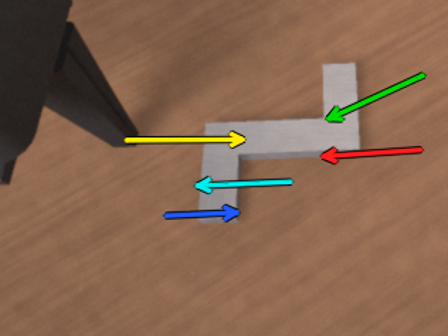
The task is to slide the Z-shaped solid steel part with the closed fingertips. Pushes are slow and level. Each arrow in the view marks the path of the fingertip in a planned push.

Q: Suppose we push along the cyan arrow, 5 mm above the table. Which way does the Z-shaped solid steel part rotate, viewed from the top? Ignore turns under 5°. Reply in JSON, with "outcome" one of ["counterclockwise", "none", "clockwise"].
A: {"outcome": "clockwise"}

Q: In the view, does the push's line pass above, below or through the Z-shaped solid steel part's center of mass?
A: Below it

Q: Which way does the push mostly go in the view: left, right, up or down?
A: left
